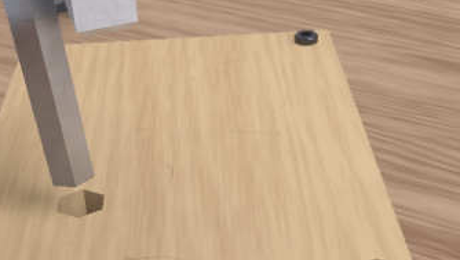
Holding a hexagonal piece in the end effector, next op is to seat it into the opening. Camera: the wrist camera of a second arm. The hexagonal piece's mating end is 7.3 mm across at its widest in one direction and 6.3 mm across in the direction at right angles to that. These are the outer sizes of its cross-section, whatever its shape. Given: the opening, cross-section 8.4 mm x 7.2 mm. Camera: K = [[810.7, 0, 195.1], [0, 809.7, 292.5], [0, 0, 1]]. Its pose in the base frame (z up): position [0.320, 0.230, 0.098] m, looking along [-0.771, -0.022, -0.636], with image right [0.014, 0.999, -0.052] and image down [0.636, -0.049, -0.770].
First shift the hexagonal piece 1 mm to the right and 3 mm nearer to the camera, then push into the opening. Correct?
Not yet. That move goes the wrong way. Tilt the hexagonal piece's top 3.9° to the right, pivoting on its leading end. Twist it 15.3° clockwise, as seen from its top. Shift the hexagonal piece 1 mm to the right and 3 mm further from the camera. Then guide it straight in.
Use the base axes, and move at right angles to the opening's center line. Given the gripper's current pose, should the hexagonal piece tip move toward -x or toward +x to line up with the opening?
-x
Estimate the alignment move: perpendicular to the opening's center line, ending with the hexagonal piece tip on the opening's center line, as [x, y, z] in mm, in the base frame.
[-3.0, 0.0, 0.0]
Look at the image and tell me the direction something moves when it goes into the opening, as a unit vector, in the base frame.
[0.00, 0.00, -1.00]
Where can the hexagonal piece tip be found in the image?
(72, 176)
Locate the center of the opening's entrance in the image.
(80, 203)
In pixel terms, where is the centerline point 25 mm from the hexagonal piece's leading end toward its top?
(31, 13)
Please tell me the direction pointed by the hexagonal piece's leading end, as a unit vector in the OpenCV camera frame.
[0.12, 0.77, 0.63]
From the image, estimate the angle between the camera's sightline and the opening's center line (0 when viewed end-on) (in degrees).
57.7°
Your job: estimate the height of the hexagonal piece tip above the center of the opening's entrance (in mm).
7 mm
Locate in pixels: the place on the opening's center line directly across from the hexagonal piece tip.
(74, 166)
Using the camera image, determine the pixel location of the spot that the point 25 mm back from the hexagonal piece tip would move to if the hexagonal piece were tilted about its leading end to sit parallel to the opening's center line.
(44, 12)
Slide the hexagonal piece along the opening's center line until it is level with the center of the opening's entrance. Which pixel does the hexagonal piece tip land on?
(78, 213)
